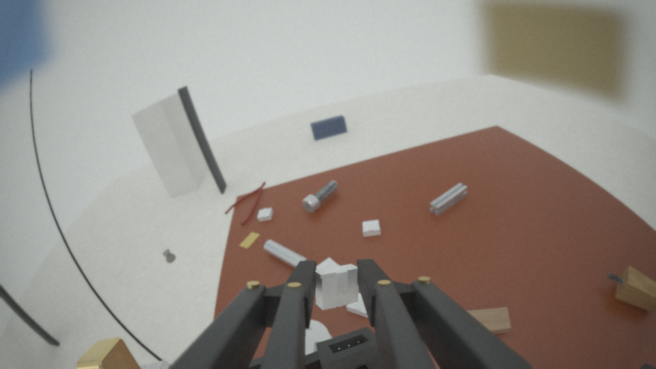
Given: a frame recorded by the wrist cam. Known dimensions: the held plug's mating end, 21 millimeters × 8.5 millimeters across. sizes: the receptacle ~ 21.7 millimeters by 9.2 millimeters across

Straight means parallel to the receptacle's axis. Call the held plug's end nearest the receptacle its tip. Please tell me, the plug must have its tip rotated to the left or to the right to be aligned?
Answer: To the right.
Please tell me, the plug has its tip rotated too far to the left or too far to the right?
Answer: Too far to the left.
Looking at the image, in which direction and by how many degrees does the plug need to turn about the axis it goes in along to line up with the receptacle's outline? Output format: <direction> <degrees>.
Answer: clockwise 8
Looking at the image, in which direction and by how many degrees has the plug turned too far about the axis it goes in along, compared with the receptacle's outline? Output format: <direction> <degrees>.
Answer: counterclockwise 8
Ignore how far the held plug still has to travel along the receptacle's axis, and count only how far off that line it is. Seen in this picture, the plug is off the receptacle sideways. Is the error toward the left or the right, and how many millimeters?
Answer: Toward the left, 2 mm
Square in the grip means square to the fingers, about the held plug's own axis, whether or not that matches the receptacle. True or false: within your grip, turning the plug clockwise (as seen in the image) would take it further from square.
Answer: False
